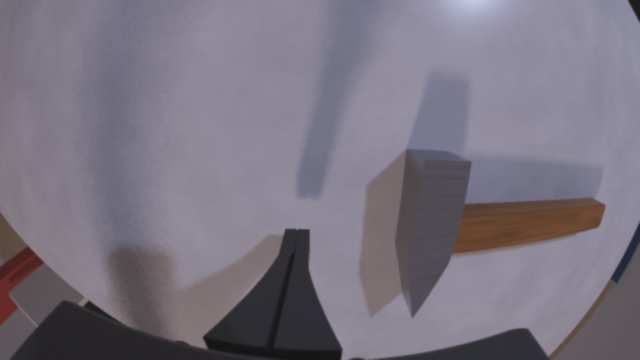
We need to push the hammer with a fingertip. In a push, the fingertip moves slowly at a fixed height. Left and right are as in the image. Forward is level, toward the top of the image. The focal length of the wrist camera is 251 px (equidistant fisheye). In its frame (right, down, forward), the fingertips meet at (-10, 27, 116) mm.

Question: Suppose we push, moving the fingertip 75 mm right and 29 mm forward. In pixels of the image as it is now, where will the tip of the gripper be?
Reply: (456, 178)

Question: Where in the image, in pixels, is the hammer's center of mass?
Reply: (444, 226)

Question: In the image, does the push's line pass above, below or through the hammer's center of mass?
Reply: Above it

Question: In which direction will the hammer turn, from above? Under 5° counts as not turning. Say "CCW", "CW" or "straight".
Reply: CW
